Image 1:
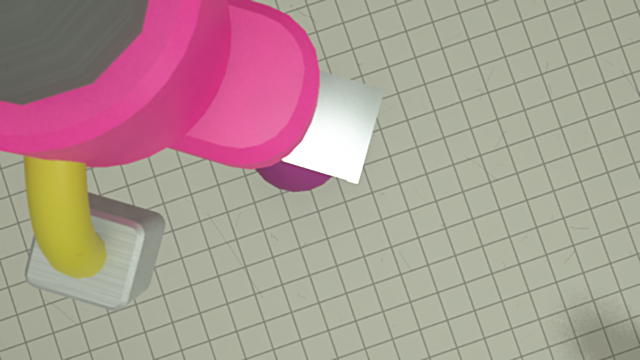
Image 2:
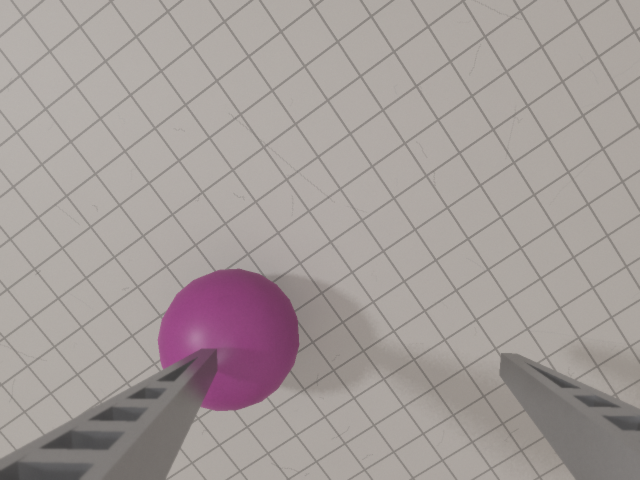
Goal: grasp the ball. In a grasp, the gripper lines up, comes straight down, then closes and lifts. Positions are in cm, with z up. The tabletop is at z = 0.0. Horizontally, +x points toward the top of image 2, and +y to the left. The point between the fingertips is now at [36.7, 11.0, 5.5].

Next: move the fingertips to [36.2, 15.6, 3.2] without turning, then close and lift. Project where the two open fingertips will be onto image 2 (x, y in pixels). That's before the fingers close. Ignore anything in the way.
[110, 342] and [345, 346]

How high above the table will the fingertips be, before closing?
3.2 cm

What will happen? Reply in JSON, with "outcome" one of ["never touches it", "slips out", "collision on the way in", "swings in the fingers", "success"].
{"outcome": "success"}
